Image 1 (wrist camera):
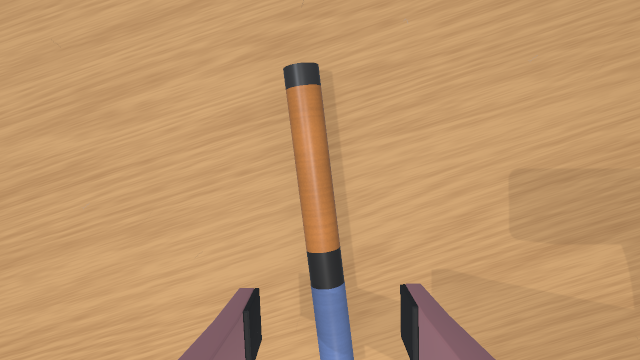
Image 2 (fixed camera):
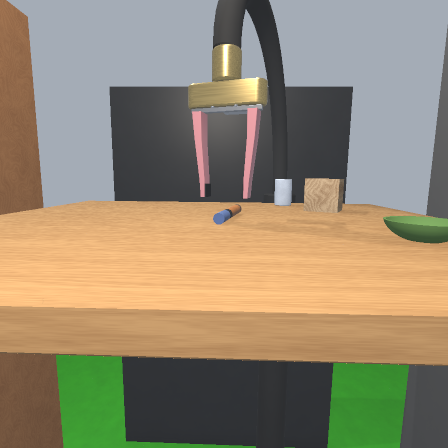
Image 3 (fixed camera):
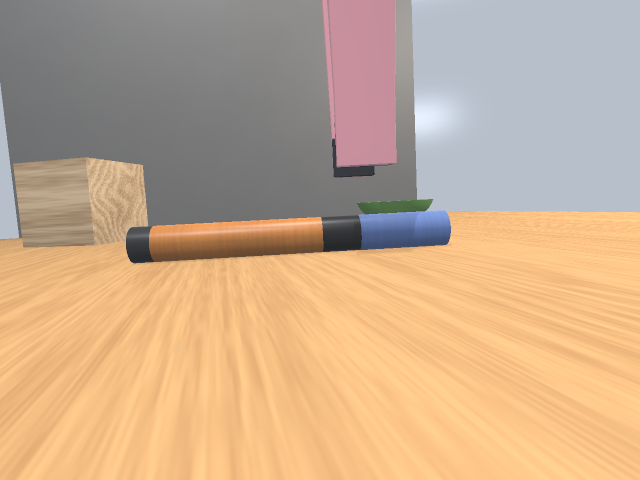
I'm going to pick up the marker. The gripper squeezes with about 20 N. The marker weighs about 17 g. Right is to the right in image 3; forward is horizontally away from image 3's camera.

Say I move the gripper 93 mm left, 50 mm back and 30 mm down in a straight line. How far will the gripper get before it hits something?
About 71 mm
